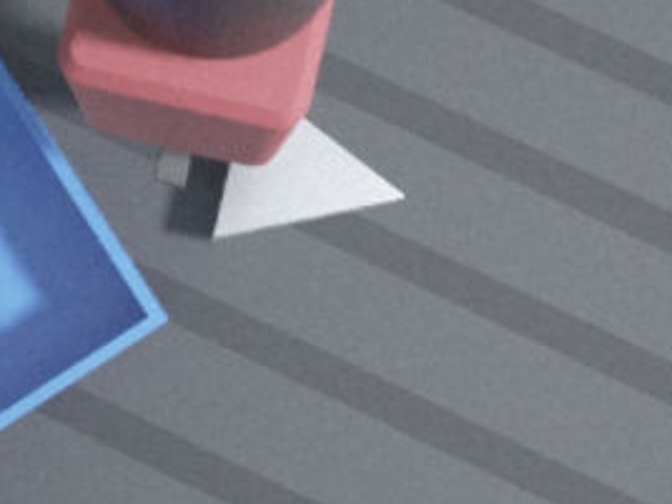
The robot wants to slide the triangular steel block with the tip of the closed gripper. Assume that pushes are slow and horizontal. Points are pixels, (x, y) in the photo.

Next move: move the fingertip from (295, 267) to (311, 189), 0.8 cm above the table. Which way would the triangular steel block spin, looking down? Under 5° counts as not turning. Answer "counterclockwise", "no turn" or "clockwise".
counterclockwise
